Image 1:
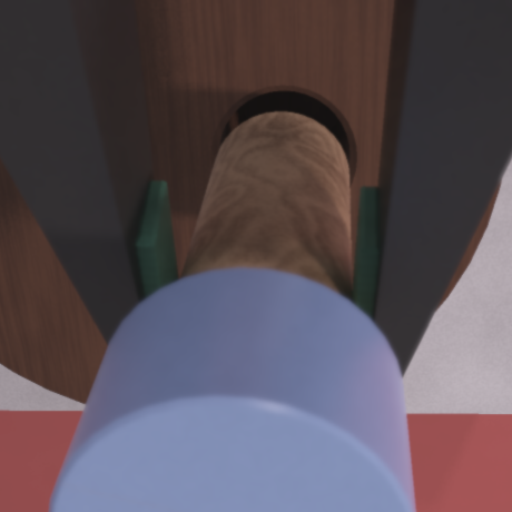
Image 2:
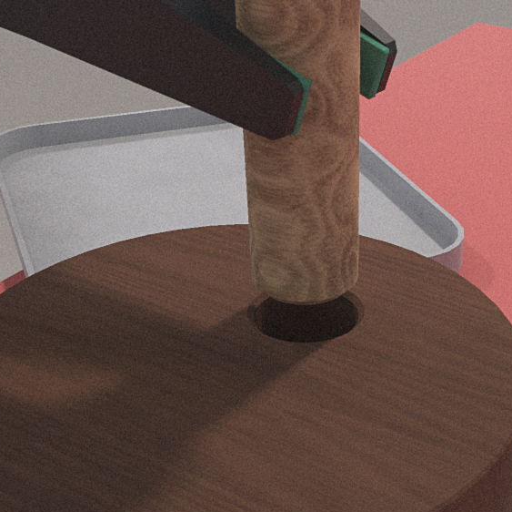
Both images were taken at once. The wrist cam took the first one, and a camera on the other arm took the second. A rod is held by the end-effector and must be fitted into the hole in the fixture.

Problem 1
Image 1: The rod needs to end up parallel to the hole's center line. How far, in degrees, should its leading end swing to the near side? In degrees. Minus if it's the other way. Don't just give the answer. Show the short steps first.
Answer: Leading end at (281, 174)
50 mm back along its center line: (261, 324)
If it were straight, that would be at (261, 324)
The difference has a component of 0.0 px to the near side
At about 6.89 px/mm, that's 0.0 / 6.89 = 0.0 mm
Its back end leans asin(0.0 / 50) = 0° that way
Answer: 0
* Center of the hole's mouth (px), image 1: (283, 159)
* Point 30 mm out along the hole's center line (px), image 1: (273, 232)
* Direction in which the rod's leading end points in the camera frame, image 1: [0.07, -0.57, 0.82]
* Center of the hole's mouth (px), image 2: (306, 310)
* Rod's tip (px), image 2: (305, 282)
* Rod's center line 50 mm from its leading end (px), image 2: (299, 51)
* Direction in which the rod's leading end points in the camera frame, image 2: [-0.04, 0.84, 0.54]
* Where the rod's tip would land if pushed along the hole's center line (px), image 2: (306, 310)
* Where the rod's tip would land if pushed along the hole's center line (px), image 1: (283, 159)

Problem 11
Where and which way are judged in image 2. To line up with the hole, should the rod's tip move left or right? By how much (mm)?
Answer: 0.0 mm

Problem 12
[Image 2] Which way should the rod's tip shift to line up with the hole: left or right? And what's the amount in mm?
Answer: 0.0 mm
